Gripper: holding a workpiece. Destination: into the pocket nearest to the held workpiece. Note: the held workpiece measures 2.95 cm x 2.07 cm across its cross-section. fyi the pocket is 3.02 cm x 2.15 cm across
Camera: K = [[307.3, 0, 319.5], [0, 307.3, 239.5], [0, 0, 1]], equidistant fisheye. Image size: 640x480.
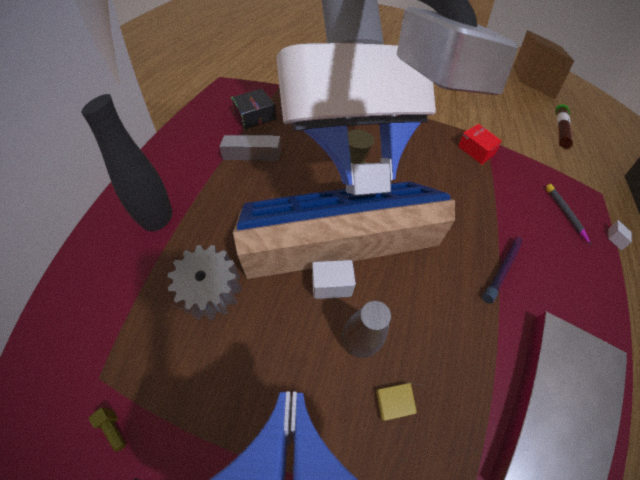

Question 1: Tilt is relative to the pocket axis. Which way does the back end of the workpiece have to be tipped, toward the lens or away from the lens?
Toward the lens
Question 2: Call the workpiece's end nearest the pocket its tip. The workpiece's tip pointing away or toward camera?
toward
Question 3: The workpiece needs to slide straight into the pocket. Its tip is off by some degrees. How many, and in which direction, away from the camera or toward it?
3.8 degrees, toward the camera.
